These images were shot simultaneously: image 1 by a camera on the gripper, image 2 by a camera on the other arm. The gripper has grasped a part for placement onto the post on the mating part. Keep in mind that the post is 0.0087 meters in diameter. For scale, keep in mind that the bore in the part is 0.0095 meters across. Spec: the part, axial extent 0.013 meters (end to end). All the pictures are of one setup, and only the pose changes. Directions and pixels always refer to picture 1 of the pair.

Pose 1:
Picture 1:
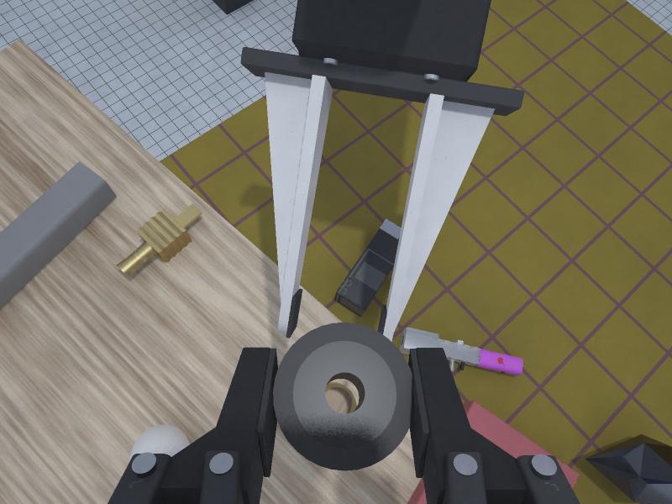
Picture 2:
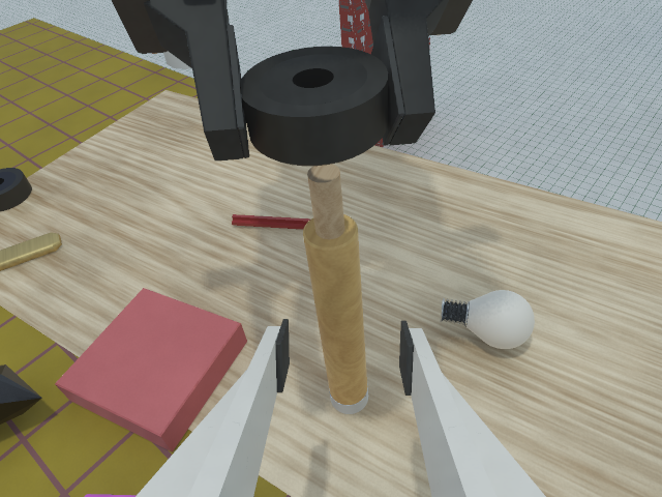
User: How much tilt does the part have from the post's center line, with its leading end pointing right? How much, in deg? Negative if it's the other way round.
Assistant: 0
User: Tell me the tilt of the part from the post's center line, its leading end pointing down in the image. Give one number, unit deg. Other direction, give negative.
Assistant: 0
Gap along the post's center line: 14.0 mm

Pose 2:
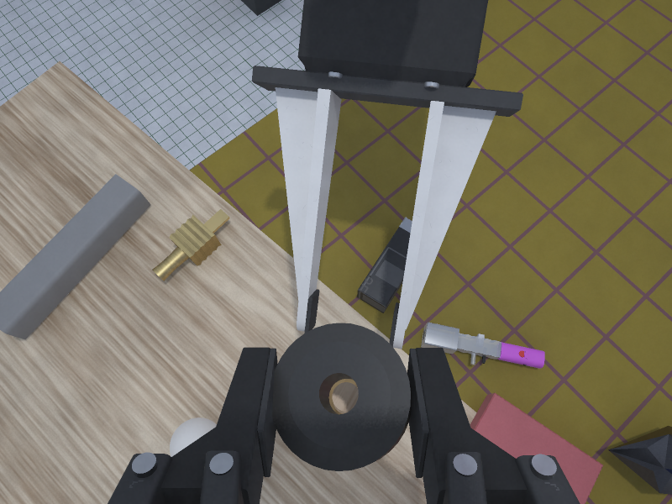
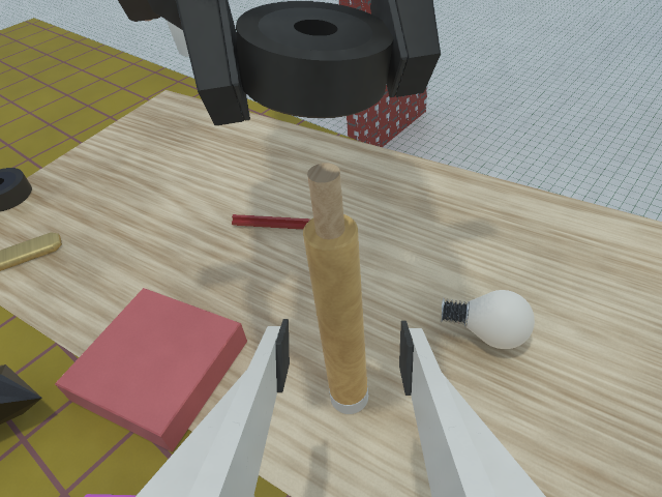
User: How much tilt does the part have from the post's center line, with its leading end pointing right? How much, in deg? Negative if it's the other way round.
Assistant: 9
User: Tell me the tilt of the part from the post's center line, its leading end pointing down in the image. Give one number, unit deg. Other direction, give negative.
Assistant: 0
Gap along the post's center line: 24.3 mm

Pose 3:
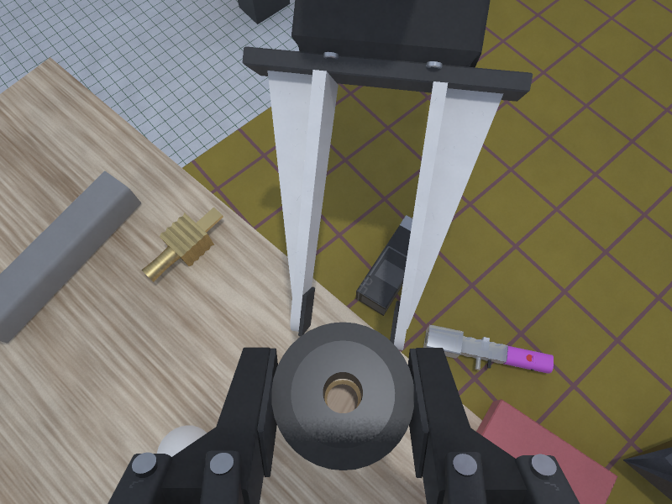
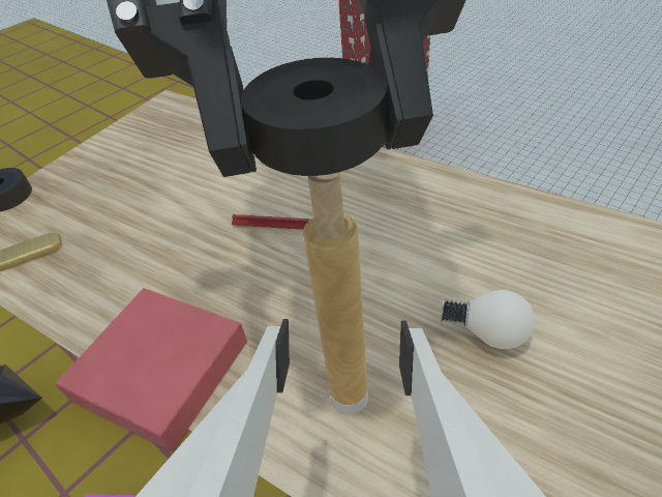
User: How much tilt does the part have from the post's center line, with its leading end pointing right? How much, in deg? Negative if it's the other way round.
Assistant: 0
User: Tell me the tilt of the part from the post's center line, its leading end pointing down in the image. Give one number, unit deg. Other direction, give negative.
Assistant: 0
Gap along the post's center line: 10.9 mm
